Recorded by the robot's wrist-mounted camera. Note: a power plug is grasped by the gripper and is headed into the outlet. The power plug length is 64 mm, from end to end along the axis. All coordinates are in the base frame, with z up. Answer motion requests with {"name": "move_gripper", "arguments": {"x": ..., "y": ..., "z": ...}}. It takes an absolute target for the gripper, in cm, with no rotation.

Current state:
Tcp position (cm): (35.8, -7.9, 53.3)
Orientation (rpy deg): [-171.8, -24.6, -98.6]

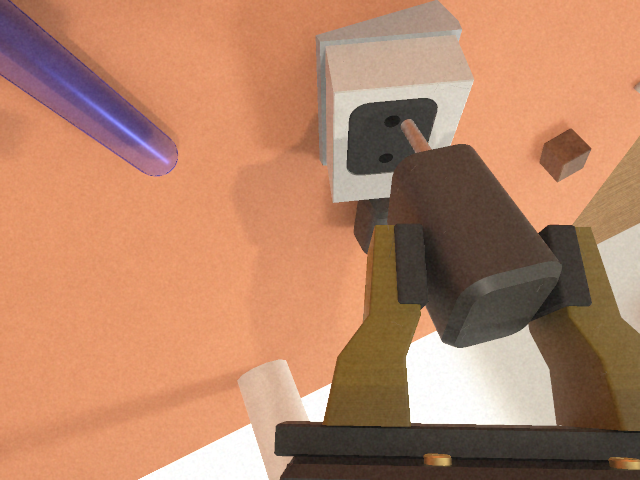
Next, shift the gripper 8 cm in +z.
{"name": "move_gripper", "arguments": {"x": 35.8, "y": -7.9, "z": 61.3}}
